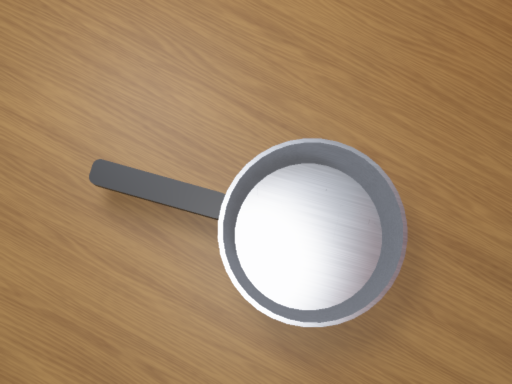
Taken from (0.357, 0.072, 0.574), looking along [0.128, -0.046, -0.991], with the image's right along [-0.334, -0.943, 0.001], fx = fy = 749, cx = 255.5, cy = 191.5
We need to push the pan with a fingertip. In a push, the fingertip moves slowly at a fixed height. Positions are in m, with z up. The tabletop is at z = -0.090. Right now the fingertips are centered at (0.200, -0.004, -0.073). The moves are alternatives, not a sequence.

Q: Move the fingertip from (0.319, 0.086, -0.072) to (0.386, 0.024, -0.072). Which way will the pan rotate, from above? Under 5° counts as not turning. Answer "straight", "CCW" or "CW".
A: straight

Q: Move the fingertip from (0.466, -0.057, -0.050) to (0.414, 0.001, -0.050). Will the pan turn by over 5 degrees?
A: No

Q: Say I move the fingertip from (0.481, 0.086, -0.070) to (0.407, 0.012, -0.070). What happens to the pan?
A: It slides, and turns clockwise by about 10° (seen from above).

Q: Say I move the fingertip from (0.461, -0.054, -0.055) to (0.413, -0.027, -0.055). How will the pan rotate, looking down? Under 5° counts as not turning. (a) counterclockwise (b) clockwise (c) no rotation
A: b

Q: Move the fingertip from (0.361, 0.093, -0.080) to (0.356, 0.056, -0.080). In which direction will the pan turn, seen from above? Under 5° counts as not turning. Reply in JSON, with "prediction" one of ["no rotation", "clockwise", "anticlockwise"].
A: {"prediction": "anticlockwise"}

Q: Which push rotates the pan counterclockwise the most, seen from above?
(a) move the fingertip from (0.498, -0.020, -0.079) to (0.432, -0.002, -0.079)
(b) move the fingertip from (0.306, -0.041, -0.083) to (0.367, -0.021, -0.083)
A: (b)
